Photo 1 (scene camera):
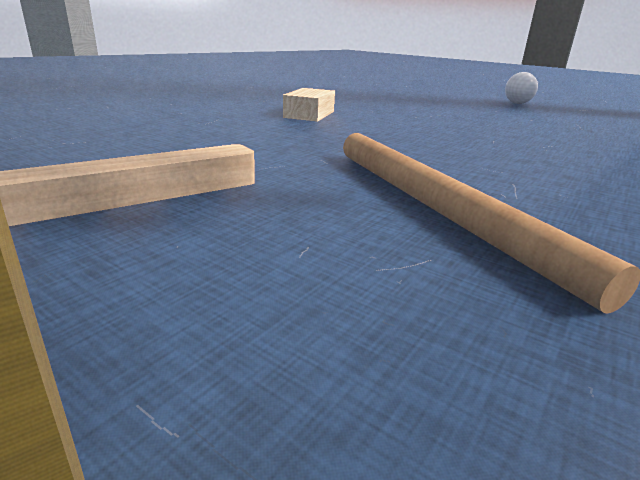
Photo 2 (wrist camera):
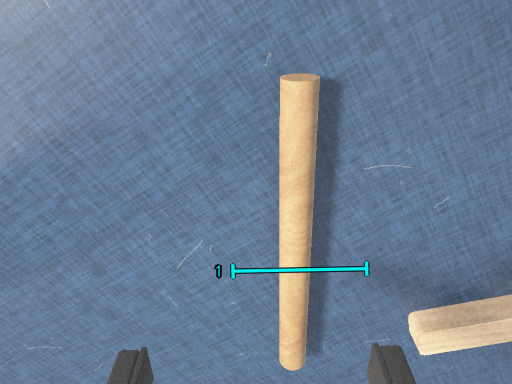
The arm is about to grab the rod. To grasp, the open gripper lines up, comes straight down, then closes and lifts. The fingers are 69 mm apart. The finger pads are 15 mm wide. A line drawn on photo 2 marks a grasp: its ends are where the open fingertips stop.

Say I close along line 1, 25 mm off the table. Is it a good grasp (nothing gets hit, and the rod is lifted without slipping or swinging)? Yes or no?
No
